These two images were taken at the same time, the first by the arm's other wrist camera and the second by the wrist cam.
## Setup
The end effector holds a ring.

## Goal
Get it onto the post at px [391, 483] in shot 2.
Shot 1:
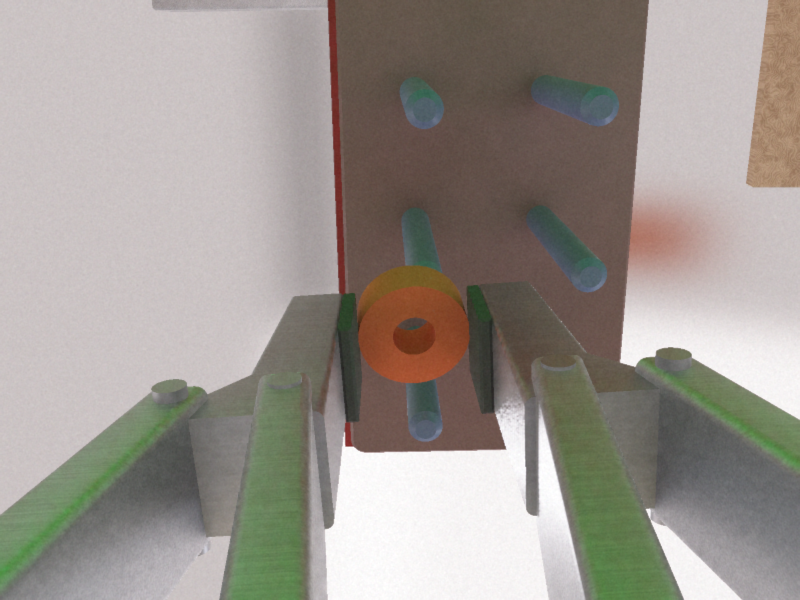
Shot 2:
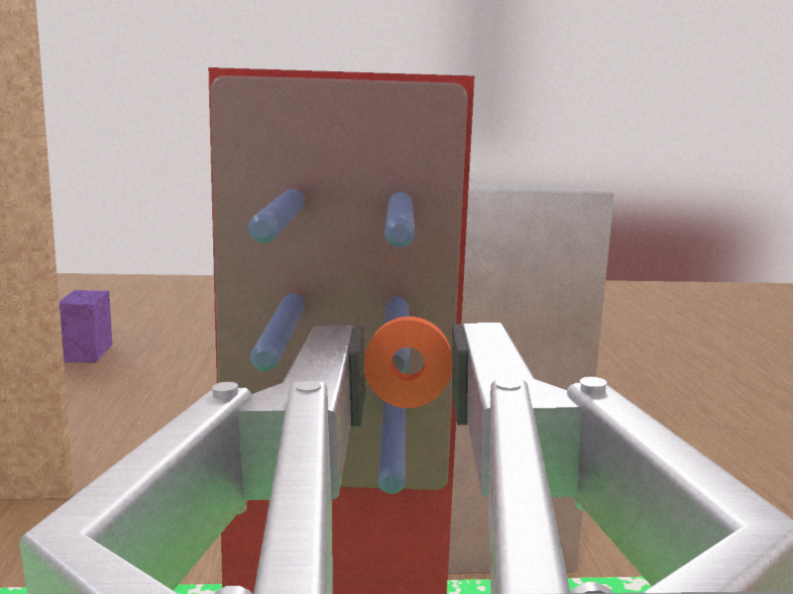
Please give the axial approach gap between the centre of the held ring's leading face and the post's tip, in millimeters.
8.0
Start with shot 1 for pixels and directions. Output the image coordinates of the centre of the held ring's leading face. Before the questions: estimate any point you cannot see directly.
(410, 312)
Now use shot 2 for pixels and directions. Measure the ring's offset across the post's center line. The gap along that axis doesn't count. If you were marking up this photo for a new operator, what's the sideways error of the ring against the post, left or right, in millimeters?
Right, 4.2 mm
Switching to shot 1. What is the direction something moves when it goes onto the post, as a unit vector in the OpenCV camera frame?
[-0.02, -0.31, 0.95]
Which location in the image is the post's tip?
(424, 109)
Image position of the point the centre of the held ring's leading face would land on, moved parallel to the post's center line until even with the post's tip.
(409, 300)
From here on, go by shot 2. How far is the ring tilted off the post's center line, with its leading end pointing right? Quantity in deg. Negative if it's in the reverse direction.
3
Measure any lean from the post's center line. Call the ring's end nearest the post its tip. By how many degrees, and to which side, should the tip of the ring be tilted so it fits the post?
3° to the left
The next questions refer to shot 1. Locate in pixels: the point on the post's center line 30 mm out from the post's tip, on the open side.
(434, 125)
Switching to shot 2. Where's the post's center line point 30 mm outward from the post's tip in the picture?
(389, 544)
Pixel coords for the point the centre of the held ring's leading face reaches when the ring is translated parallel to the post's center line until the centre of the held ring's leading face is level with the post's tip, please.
(409, 348)
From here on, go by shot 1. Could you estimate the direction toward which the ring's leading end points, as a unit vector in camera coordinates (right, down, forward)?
[-0.07, -0.47, 0.88]
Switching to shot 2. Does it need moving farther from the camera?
Yes.
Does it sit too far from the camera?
No.
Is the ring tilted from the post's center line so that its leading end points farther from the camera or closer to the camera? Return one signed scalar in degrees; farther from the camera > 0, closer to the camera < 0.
10
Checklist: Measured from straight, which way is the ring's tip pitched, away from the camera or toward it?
The tip is pitched 10° away from the camera.
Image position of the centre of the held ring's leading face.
(409, 358)
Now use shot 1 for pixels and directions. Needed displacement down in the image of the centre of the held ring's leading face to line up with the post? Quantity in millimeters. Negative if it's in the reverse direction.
-38.7
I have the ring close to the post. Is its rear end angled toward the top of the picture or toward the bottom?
Bottom
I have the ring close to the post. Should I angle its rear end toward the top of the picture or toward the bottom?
Top
